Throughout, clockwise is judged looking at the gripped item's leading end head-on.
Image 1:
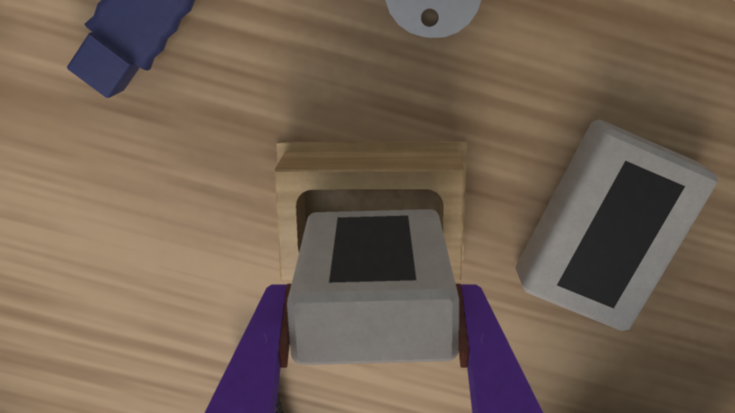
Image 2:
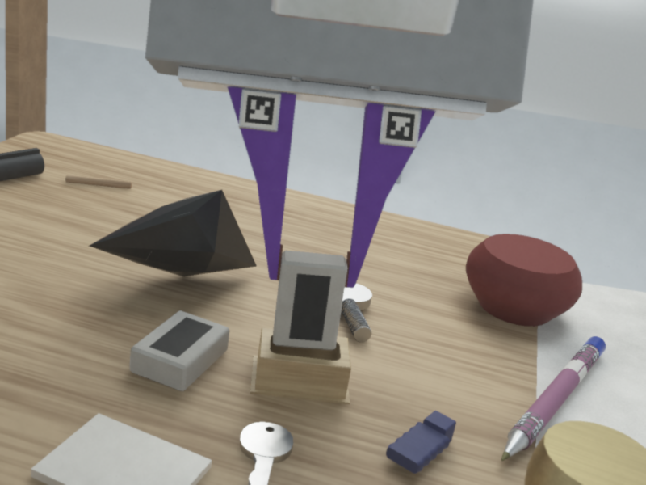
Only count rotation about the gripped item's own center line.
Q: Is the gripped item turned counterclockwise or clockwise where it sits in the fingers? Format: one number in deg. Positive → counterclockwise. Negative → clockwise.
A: -2

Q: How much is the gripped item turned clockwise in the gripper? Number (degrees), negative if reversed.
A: 2
